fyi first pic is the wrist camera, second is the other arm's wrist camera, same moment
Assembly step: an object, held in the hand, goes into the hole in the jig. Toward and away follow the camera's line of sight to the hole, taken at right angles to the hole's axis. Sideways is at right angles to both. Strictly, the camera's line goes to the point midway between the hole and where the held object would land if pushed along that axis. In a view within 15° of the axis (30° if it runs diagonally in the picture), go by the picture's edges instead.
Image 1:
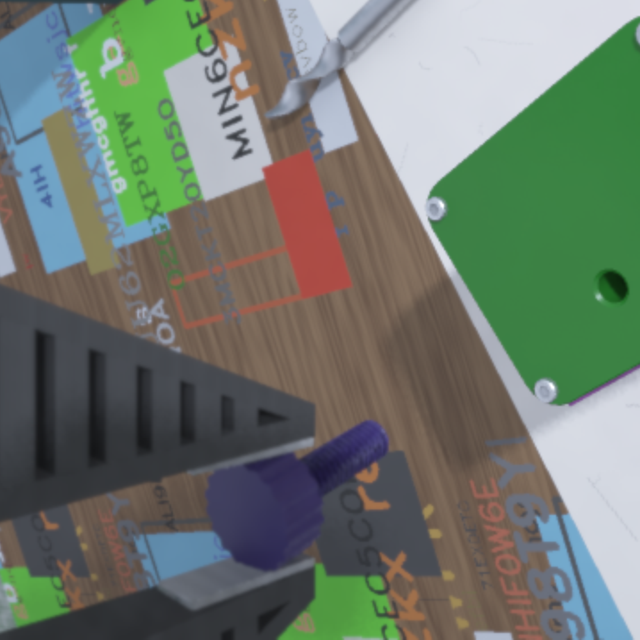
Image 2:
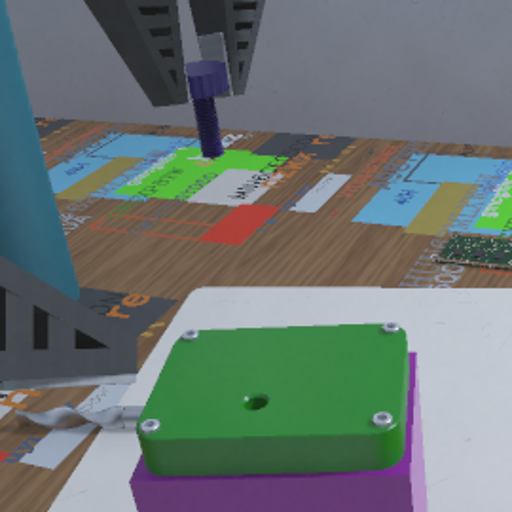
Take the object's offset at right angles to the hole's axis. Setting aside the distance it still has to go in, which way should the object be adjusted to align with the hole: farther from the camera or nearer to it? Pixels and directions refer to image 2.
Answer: Farther

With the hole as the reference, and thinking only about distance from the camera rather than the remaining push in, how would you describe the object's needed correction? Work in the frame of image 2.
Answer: Further from the camera

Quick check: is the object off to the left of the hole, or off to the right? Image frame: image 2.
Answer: It's off to the right.
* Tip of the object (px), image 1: (374, 438)
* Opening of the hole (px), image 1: (610, 288)
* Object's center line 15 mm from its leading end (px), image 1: (296, 486)
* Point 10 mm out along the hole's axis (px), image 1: (590, 300)
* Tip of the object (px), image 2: (213, 154)
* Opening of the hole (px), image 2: (255, 401)
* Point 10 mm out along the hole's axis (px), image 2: (250, 375)
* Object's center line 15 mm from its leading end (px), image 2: (203, 100)
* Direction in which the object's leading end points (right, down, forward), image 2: [0.07, 0.85, 0.51]
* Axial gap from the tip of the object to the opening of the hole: 82 mm
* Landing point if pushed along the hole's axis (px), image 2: (258, 403)
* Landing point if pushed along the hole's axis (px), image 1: (616, 288)
